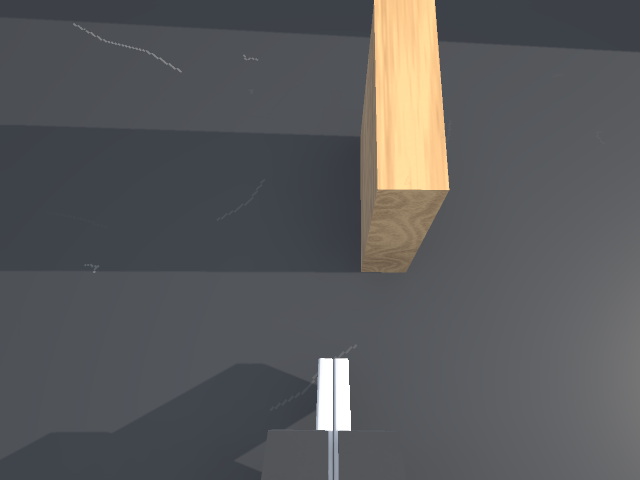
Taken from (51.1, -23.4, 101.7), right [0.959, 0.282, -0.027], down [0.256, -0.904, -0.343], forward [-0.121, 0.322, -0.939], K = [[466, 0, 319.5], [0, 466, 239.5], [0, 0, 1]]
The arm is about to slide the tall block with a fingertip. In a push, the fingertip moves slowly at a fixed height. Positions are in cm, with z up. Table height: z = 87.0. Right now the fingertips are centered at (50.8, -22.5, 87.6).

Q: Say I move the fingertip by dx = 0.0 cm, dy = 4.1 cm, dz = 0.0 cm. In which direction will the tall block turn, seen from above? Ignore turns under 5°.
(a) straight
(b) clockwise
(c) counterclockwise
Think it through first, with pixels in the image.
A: The push goes from (333, 376) to (367, 247).
In the image, it goes mostly up.
The center of mass is at (392, 156). Projected to the push's height, it's at (383, 193).
The push's line passes through the center of mass.
Pushing up, through the center of mass, slides it with almost no turn.
Answer: a

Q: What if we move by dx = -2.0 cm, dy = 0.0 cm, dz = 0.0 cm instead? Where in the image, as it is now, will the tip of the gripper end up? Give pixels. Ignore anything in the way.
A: (268, 357)
